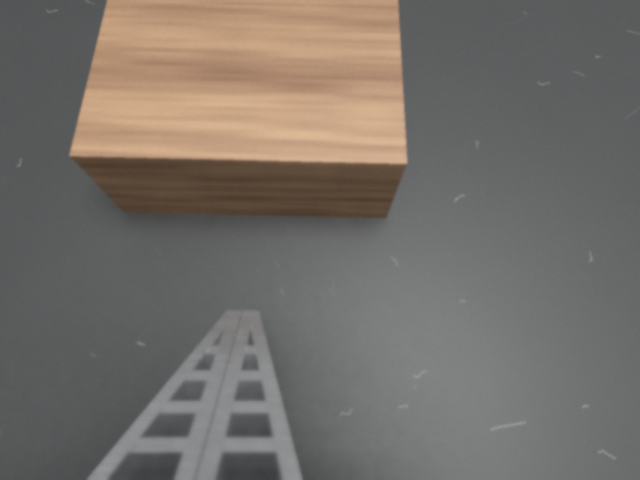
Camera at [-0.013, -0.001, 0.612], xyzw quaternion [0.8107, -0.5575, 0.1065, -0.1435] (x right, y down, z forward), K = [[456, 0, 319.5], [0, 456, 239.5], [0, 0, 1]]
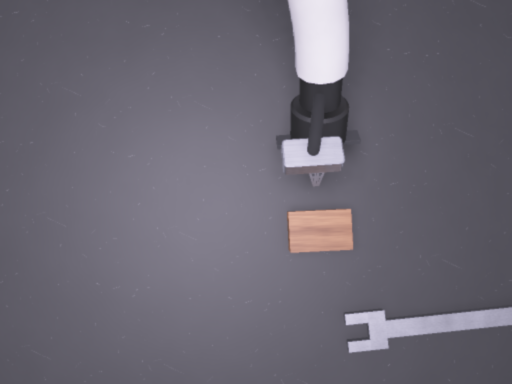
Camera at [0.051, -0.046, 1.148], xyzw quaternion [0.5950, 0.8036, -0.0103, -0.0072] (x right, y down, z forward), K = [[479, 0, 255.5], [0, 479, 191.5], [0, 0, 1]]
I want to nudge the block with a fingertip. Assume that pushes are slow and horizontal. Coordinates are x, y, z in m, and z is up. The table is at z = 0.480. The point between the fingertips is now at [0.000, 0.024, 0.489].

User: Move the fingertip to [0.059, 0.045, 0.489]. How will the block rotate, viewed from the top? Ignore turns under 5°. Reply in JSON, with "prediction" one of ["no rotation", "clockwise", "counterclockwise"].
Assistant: {"prediction": "no rotation"}
